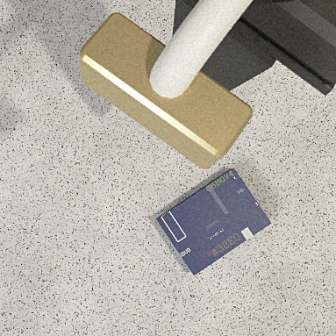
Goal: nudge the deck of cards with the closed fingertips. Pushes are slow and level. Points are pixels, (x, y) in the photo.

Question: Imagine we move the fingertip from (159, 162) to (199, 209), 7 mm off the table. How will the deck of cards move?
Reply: It slides along with almost no turn.
